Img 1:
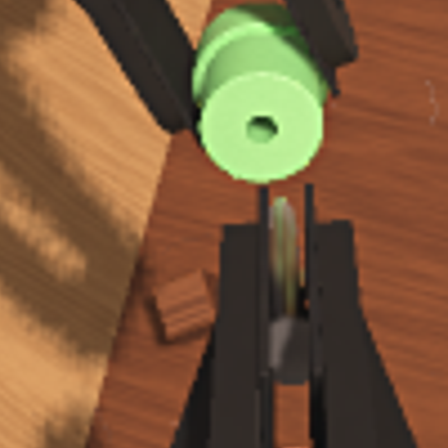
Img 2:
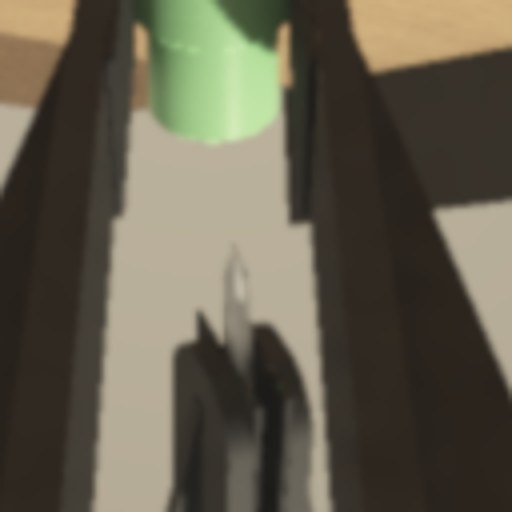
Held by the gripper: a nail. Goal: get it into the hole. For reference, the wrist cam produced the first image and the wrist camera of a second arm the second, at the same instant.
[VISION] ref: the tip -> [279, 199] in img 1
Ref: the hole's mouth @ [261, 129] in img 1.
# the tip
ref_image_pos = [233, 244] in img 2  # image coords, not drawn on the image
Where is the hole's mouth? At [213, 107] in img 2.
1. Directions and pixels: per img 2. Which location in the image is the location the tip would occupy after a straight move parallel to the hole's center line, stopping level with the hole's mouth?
[232, 109]
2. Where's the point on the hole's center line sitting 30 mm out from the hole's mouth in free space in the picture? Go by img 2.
[215, 276]
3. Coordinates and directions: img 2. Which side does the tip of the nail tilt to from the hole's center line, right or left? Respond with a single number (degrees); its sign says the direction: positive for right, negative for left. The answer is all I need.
-3
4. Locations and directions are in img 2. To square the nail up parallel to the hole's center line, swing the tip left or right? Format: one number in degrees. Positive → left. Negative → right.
-3
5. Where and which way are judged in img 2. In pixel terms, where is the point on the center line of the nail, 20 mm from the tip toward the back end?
[240, 351]
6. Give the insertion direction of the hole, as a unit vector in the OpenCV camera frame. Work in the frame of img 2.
[-0.01, -0.89, -0.45]
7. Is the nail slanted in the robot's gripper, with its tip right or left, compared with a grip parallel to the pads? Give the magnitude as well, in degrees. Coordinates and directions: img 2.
left, 2 degrees
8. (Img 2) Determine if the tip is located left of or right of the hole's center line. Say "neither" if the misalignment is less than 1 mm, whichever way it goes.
right
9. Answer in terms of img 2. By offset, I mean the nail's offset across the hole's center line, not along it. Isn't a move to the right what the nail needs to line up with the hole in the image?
No
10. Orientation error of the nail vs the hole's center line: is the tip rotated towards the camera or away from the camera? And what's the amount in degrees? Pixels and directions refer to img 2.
away, 4 degrees
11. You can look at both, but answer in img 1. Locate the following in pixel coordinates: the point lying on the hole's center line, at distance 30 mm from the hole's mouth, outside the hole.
[263, 236]
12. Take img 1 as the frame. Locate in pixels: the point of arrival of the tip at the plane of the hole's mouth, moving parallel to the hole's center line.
[276, 118]
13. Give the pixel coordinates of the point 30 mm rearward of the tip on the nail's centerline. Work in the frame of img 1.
[289, 309]
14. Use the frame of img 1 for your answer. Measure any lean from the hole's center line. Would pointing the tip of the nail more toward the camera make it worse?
No
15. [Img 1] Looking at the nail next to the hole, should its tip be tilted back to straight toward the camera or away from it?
Its tip should be tilted back toward the camera.
